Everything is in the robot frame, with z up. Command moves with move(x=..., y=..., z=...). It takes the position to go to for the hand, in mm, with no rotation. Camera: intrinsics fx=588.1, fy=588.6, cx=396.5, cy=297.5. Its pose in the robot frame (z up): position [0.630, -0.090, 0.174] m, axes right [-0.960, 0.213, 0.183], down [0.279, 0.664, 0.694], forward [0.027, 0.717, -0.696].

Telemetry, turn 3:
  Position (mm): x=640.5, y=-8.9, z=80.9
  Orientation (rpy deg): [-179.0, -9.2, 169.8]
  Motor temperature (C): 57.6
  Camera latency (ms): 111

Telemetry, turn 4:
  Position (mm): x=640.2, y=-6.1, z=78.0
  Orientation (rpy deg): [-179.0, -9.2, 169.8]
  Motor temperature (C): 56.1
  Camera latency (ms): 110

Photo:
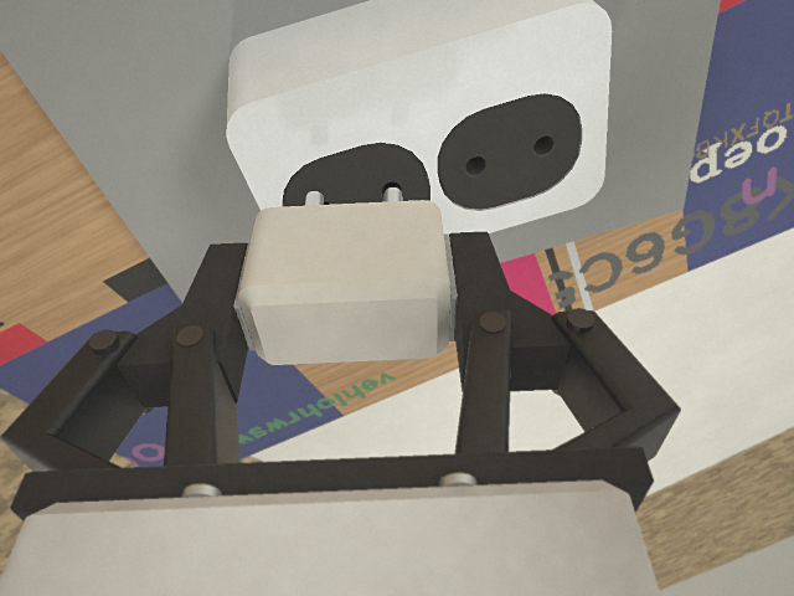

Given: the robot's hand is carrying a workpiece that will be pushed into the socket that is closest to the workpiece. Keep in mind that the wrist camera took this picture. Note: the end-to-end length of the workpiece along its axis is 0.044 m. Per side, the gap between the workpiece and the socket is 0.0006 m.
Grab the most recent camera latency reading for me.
110 ms
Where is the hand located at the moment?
x=640.2, y=-6.1, z=78.0
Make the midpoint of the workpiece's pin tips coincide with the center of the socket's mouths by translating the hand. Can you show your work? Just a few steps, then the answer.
Now at x=640.2, y=-6.1, z=78.0
Move by x=0.2, y=10.7, z=-11.9
x: 640.2 + 0.2 = 640.4
y: -6.1 + 10.7 = 4.6
z: 78.0 - 11.9 = 66.1
Answer: move(x=640.4, y=4.6, z=66.1)
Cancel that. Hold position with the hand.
move(x=640.2, y=-6.1, z=78.0)
